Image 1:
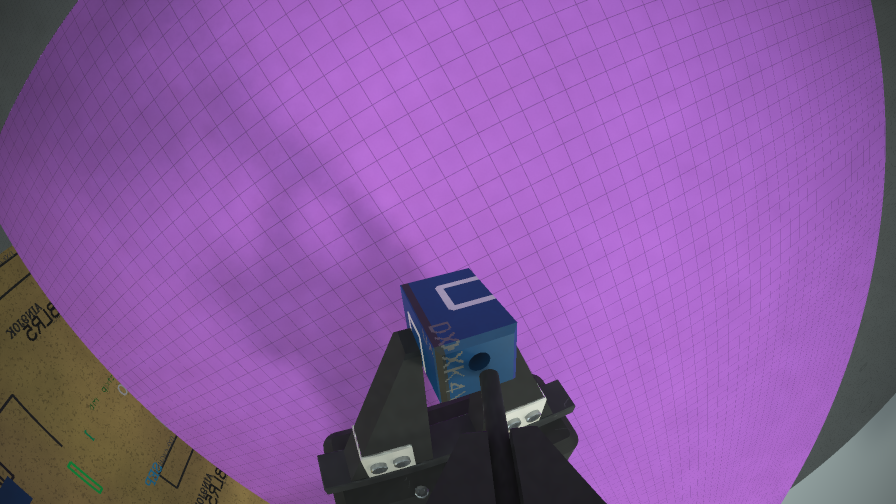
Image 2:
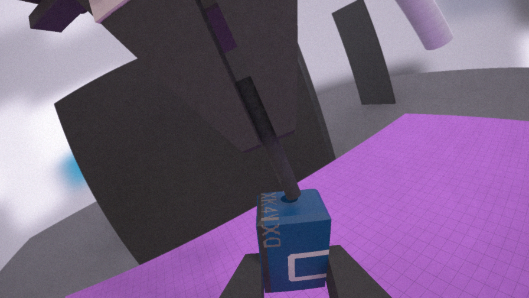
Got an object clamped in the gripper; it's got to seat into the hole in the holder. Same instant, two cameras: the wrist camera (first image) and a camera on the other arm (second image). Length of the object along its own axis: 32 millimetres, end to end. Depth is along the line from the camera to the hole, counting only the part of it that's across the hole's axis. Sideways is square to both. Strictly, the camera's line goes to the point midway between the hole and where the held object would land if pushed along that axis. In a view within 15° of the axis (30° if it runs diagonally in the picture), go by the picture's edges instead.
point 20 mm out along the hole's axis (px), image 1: (526, 431)
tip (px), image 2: (293, 195)
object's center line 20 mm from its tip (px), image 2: (263, 125)
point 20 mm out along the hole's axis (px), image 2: (285, 126)
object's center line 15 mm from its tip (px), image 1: (497, 434)
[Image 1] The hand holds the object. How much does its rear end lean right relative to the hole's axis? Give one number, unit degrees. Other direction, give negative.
-17
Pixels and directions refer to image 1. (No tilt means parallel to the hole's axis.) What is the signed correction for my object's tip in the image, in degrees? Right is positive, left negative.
-17°
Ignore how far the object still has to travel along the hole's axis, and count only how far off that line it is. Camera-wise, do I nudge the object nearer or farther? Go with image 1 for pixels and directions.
nearer
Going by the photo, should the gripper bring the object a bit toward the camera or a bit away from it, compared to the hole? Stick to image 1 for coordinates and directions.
A bit toward the camera, 2.8 mm.
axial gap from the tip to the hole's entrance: 2.3 mm
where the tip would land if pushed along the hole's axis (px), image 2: (294, 202)
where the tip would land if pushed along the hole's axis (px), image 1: (484, 369)
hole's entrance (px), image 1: (479, 361)
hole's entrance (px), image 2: (289, 198)
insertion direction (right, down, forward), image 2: [0.08, 0.96, 0.28]
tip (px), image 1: (488, 376)
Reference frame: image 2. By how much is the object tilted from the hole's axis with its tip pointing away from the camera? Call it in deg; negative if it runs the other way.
2
